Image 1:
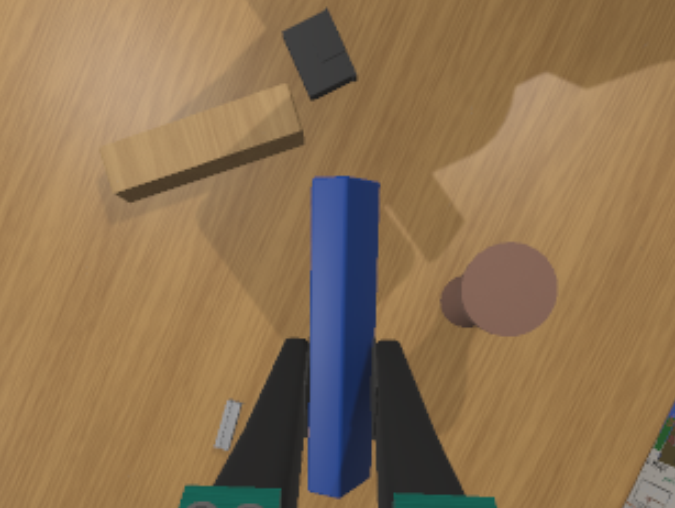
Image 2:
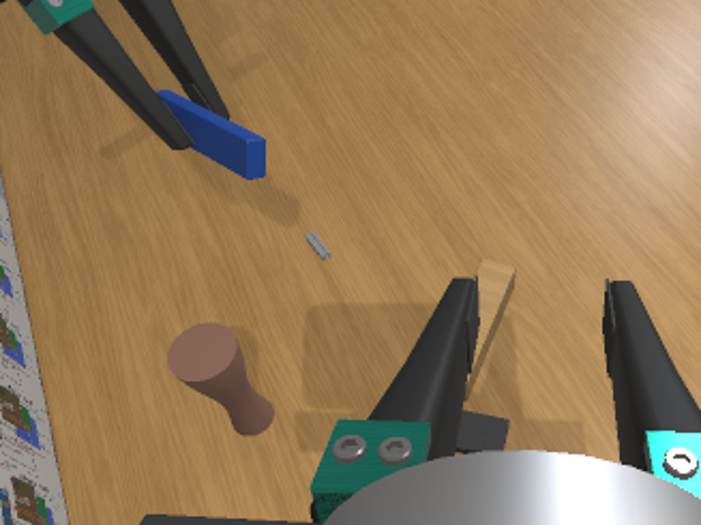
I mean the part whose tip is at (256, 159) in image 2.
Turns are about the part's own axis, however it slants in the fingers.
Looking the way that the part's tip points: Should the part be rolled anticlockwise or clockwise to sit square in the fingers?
clockwise
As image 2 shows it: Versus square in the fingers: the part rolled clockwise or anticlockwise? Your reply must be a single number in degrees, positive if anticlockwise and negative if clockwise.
-27
